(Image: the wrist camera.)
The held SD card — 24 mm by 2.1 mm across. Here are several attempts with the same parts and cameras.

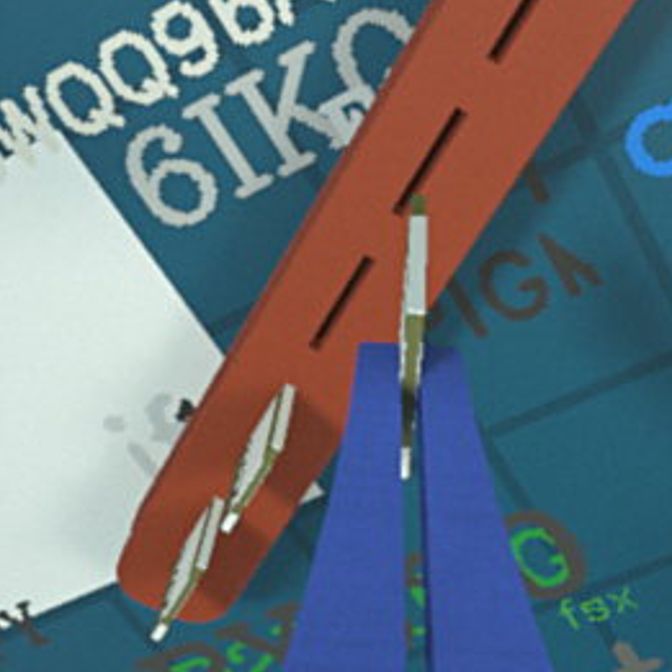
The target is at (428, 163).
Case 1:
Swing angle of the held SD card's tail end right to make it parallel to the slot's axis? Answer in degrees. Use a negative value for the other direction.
0

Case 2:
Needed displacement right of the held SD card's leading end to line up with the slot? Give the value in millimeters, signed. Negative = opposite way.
+2.3

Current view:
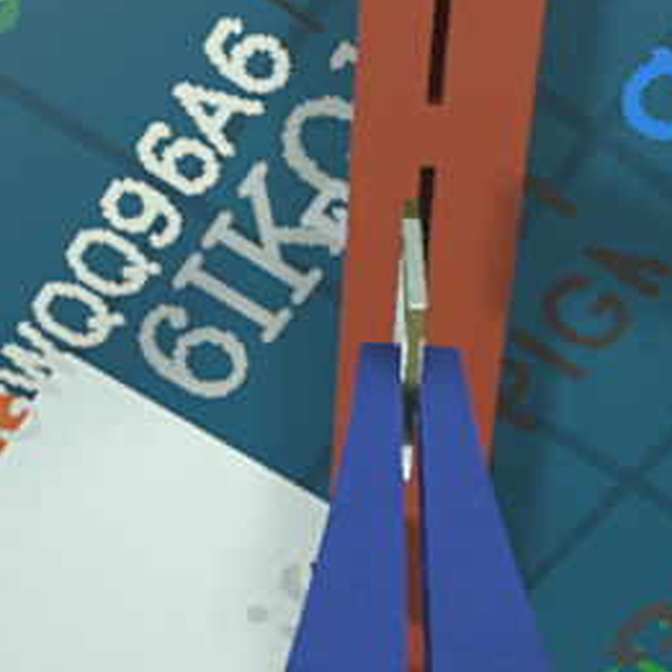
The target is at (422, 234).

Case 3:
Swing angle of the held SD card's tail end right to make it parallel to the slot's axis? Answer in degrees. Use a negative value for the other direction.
0

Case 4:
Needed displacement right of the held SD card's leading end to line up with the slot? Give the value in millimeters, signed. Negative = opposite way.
+3.3

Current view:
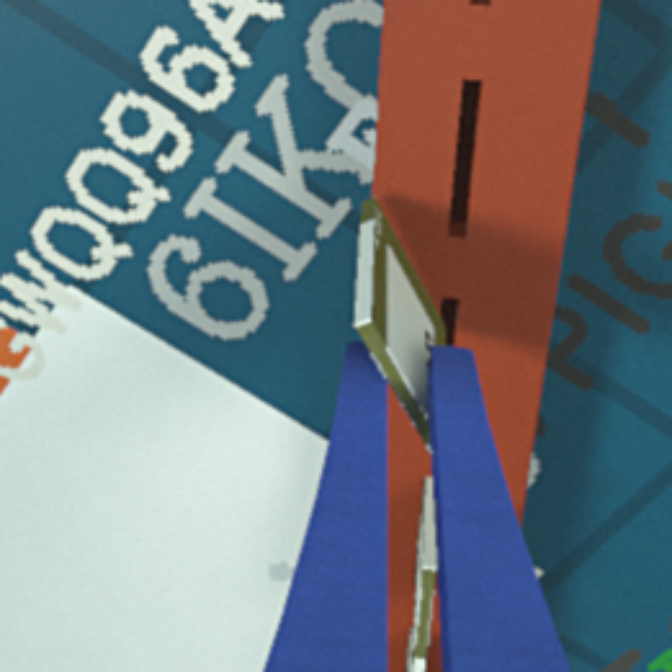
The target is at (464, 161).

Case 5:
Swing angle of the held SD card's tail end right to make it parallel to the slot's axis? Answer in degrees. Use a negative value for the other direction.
-4

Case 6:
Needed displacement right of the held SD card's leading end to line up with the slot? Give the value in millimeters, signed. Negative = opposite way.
+8.0
